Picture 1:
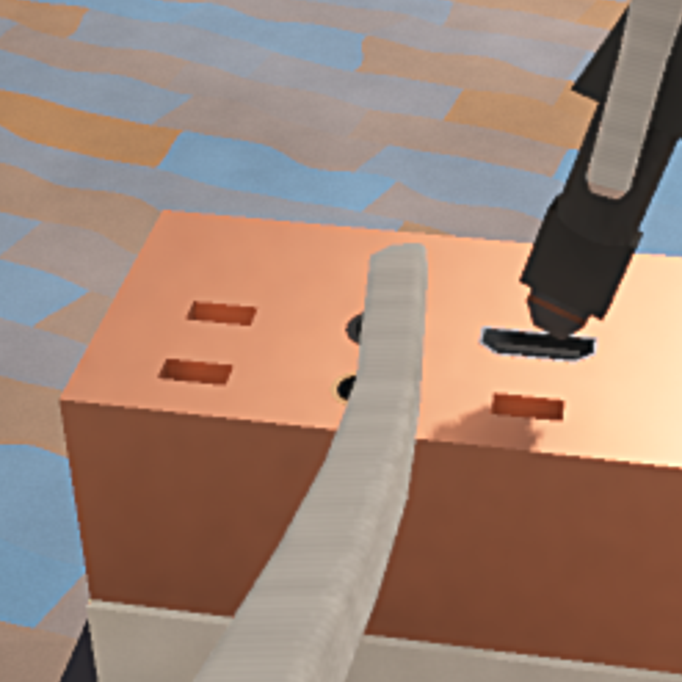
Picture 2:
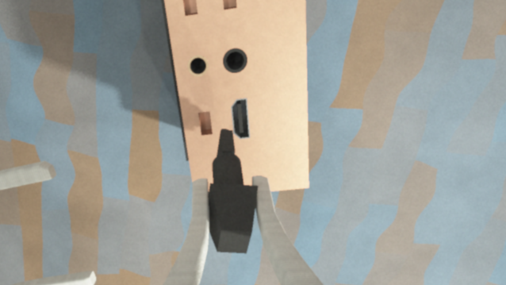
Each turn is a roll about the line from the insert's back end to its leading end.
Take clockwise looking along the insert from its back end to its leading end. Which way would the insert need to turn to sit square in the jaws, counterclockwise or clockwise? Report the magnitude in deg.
Counterclockwise, 8.5 deg
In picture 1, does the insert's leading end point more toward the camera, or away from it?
Away
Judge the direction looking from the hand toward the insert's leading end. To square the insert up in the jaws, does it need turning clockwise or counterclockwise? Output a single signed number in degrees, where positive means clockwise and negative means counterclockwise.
-8.5
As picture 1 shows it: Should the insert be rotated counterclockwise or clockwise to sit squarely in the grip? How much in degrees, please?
Counterclockwise, 8.5 deg
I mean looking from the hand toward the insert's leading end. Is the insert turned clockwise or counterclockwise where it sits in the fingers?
Clockwise
